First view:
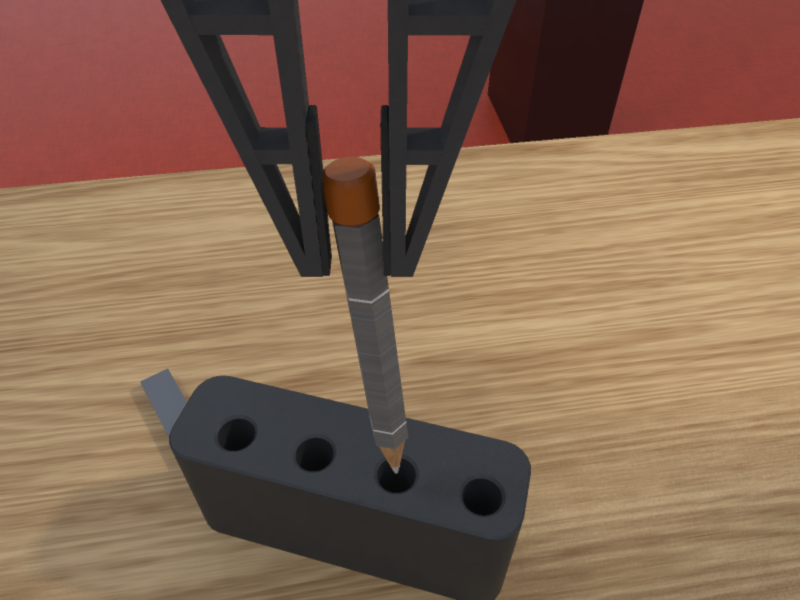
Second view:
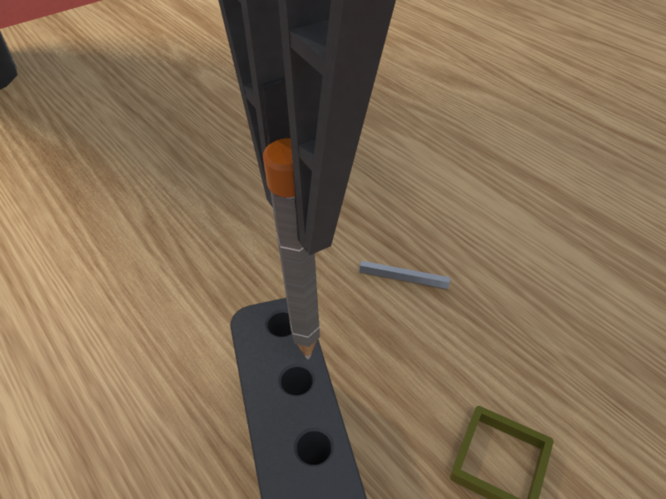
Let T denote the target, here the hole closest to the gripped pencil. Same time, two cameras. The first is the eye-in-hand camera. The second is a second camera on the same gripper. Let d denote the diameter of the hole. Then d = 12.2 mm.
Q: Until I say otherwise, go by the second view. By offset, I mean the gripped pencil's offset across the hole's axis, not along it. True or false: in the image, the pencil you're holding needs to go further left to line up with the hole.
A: True

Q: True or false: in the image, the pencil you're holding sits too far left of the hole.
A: False

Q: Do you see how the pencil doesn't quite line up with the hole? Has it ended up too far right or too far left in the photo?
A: It's ended up too far right.

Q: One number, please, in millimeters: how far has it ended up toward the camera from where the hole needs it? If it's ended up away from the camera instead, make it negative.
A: -2.2 mm

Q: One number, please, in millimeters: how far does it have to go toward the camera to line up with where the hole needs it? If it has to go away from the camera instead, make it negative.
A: +2.2 mm

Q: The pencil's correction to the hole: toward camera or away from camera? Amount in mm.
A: Toward camera, 2.2 mm.

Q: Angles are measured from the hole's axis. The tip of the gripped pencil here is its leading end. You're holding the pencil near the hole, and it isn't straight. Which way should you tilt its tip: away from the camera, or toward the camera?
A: toward
